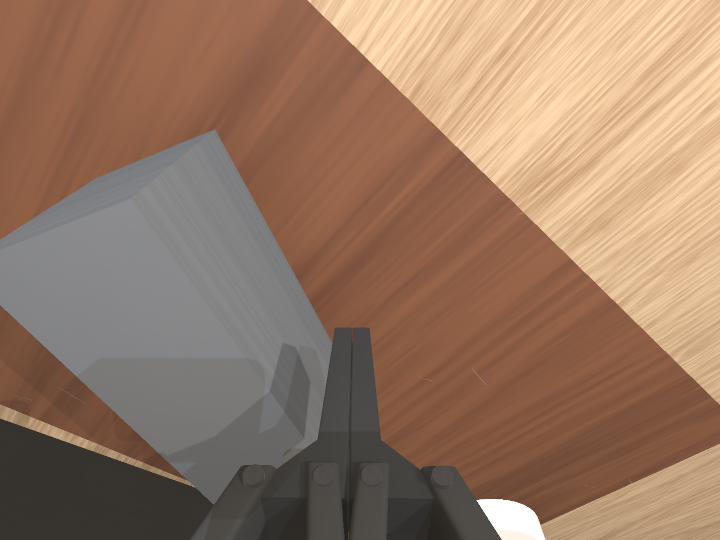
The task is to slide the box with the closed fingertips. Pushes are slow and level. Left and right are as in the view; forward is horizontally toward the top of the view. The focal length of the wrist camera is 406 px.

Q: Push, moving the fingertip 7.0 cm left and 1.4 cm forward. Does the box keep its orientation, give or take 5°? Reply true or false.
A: false

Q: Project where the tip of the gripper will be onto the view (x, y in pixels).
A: [131, 318]

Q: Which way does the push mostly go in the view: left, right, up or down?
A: left

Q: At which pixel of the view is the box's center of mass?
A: [221, 337]
